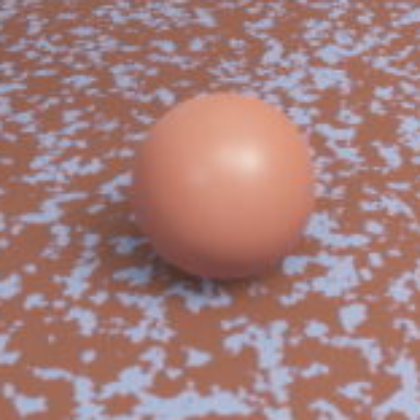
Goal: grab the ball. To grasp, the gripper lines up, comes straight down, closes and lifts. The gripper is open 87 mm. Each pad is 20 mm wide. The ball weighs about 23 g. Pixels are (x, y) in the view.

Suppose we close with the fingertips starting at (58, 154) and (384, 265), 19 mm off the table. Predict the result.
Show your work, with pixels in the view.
Way in: clear.
The fingers overlap it by 22 mm from their tips.
Width at the pads: 41 mm
Once gripped, the pads press on it head-on.
Weight: about 23 g
Center of mass: (224, 185), 7 mm horizontally from the middle of where it's gripped
The pads can hold that.
Answer: It's held firmly, and lifts cleanly.
